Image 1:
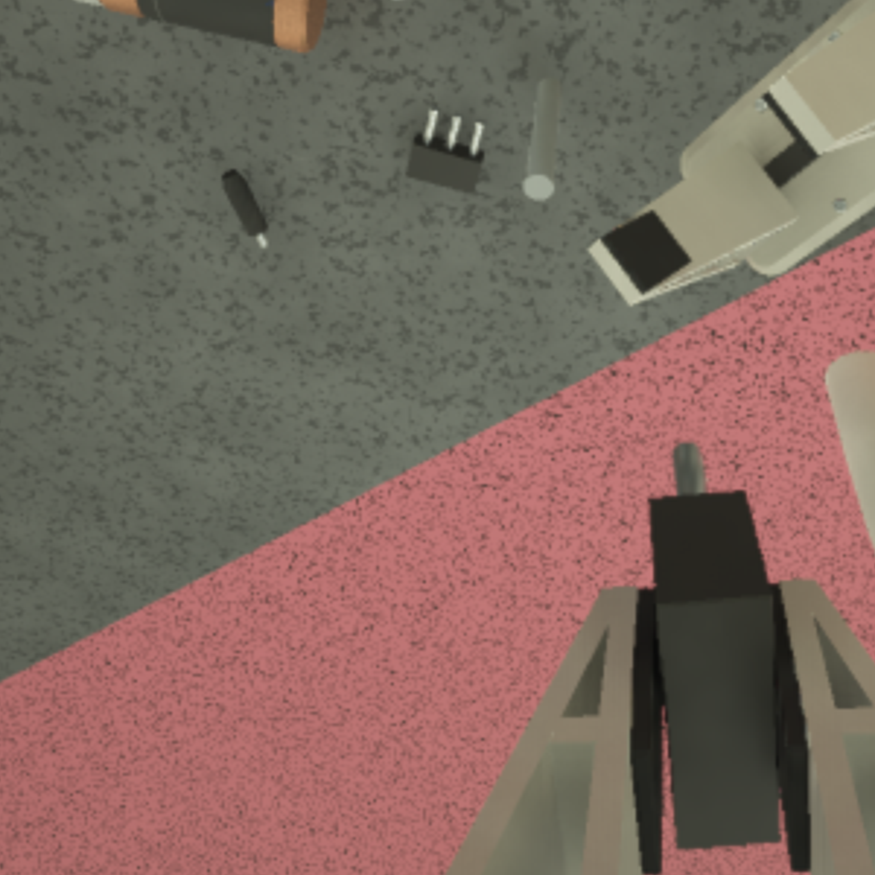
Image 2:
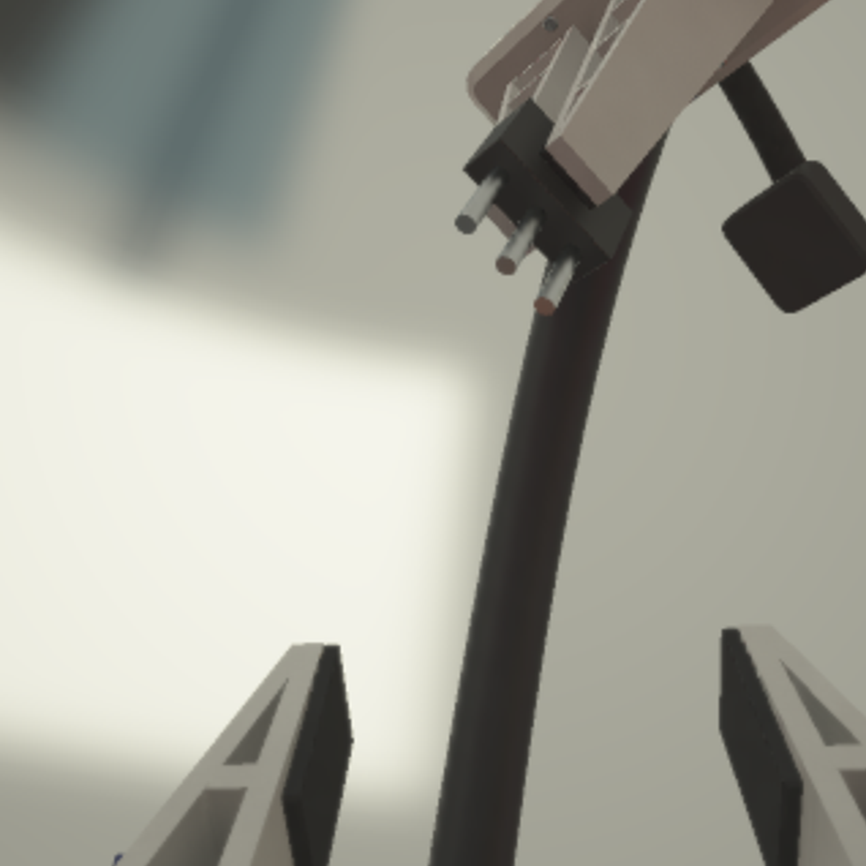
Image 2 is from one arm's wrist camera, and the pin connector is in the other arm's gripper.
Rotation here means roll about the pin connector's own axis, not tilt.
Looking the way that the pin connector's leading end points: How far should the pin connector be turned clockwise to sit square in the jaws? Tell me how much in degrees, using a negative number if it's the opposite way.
0
